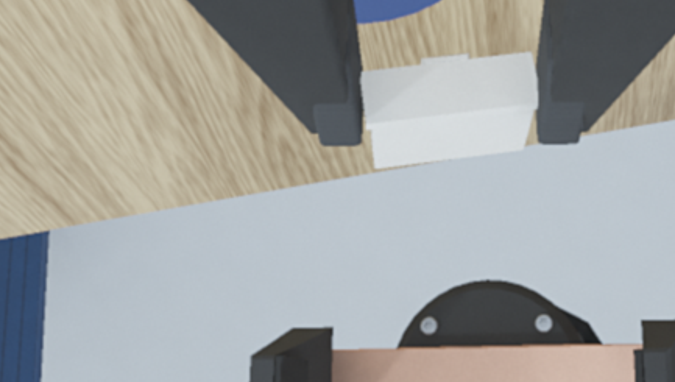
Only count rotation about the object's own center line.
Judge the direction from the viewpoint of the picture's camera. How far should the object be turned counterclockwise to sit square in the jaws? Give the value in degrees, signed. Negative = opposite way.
-8
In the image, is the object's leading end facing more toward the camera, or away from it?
Away
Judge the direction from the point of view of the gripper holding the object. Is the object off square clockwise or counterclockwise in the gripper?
Counterclockwise
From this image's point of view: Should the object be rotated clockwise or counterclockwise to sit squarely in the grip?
Clockwise
